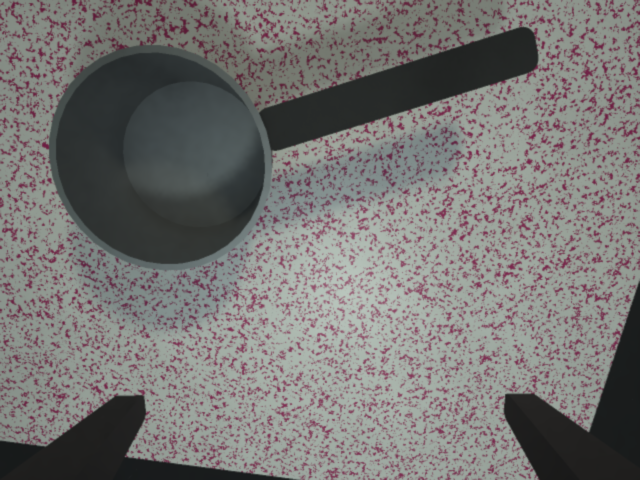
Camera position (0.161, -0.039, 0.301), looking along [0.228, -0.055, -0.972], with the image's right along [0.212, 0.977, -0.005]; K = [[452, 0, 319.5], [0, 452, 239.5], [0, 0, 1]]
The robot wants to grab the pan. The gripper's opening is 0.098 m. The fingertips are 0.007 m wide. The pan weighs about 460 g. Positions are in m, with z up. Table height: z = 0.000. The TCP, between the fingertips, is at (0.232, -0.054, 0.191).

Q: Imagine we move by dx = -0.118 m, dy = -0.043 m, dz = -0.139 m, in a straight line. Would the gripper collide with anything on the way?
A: Yes.

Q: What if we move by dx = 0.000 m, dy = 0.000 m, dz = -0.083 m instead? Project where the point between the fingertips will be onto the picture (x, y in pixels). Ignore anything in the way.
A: (323, 295)

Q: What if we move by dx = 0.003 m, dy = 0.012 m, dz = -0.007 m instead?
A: (366, 391)

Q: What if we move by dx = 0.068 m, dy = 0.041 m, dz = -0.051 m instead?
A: (456, 456)
